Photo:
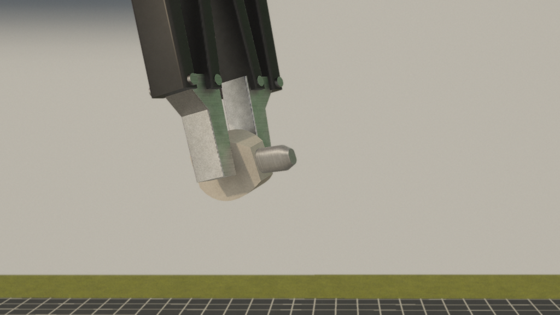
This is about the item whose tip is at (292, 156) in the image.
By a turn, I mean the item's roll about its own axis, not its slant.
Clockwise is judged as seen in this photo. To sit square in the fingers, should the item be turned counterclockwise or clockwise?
clockwise
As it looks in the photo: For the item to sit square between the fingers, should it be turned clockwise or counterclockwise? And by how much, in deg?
clockwise, 16.1°
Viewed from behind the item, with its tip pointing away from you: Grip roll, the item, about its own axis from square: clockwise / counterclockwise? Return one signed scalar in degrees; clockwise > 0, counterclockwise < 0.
16.1
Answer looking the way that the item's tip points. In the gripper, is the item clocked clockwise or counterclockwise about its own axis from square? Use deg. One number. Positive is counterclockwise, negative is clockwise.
-16.1
